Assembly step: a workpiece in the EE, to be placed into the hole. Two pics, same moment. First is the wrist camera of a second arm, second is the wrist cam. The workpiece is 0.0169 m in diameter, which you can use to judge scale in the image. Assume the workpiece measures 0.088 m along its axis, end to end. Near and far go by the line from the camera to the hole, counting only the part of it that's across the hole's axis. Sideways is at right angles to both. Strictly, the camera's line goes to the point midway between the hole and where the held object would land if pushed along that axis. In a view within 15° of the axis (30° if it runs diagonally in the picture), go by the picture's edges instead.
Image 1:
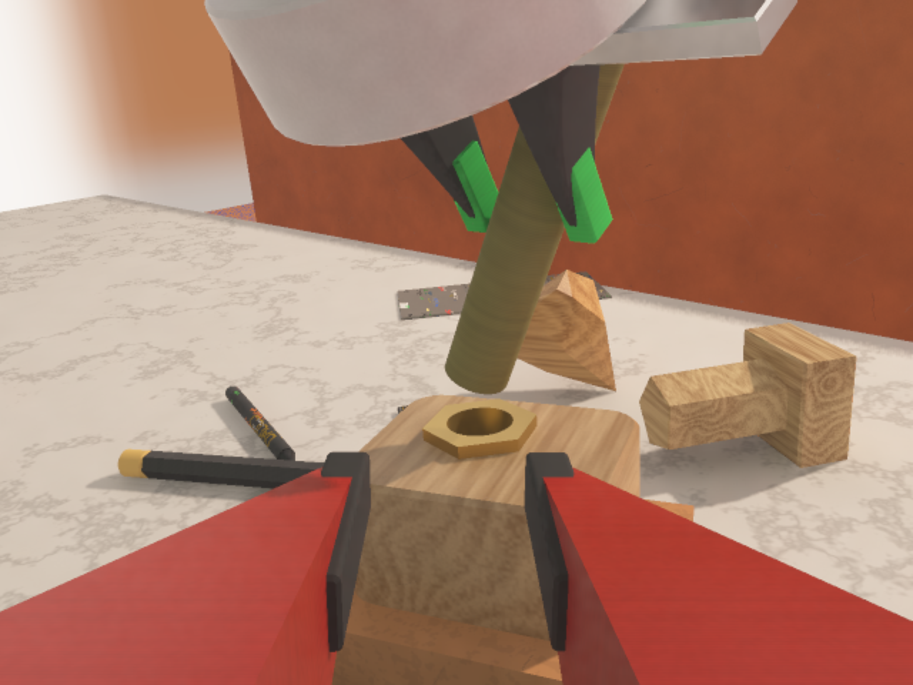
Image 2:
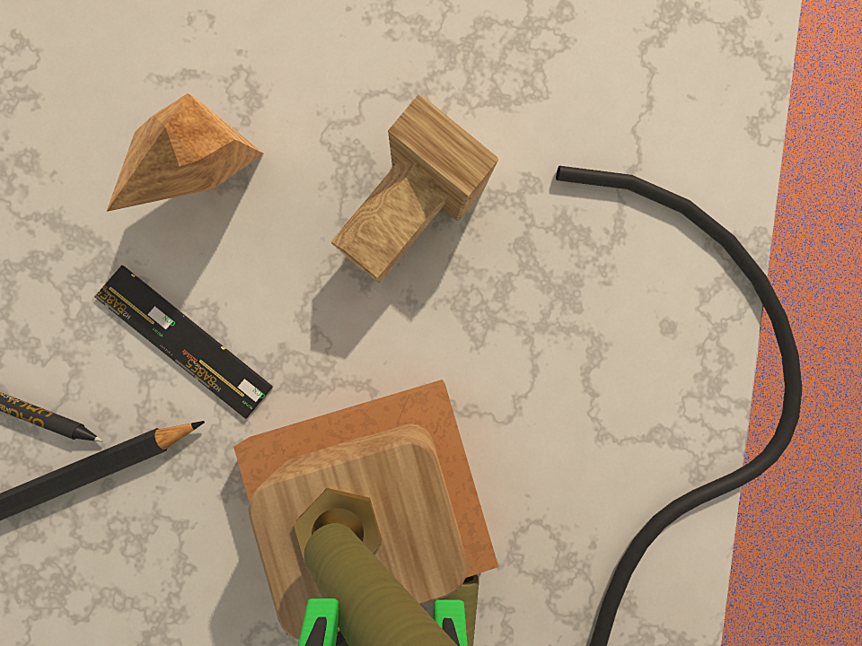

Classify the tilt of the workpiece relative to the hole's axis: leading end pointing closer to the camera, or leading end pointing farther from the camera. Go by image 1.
Farther
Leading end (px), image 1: (476, 373)
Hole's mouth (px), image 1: (479, 421)
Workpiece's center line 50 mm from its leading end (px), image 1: (535, 198)
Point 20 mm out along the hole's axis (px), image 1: (474, 350)
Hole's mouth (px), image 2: (337, 534)
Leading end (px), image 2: (331, 551)
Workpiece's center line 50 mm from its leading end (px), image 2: (386, 628)
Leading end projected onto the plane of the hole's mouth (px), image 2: (337, 534)
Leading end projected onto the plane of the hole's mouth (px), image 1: (479, 421)
